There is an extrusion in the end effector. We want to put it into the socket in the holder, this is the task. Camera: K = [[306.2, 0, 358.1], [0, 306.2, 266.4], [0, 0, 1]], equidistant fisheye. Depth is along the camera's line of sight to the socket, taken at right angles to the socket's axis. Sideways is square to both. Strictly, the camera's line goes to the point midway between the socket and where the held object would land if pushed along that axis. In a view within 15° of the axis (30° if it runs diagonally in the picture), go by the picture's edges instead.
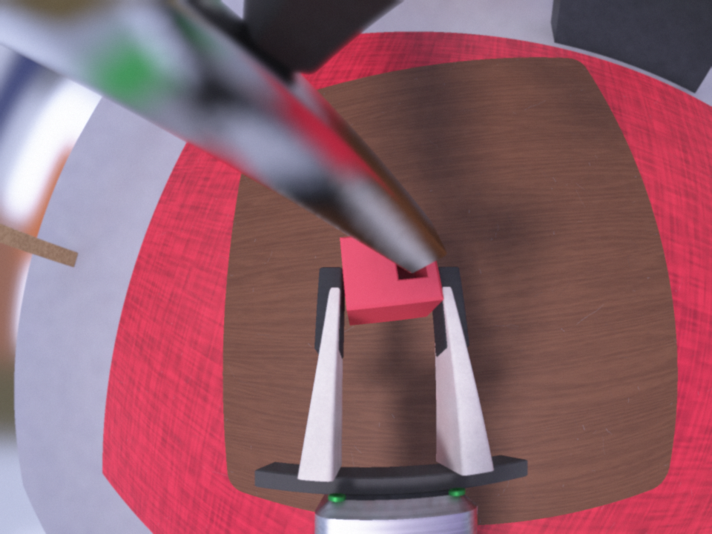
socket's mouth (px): (411, 263)
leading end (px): (420, 246)
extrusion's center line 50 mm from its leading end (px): (268, 117)
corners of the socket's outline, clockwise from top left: (394, 251), (422, 248), (428, 276), (398, 279)
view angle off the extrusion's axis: 25 degrees
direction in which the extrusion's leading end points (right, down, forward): [0.49, 0.22, 0.85]
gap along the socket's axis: 33 mm
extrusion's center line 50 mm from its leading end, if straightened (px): (494, 53)
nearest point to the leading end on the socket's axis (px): (430, 215)

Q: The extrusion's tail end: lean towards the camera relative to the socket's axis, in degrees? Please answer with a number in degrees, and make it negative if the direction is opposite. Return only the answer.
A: 18

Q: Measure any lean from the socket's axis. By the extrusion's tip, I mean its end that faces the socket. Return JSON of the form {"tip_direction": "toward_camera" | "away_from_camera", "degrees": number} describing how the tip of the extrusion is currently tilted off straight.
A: {"tip_direction": "away_from_camera", "degrees": 18}

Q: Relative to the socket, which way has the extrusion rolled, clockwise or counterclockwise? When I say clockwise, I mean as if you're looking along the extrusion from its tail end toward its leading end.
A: counterclockwise

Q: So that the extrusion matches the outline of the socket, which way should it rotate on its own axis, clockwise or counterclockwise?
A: clockwise

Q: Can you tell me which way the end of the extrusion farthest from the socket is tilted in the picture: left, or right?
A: Left

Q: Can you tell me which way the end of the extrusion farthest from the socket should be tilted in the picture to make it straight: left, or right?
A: Right

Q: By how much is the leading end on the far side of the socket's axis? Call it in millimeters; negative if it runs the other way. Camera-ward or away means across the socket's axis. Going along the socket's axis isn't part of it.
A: -9
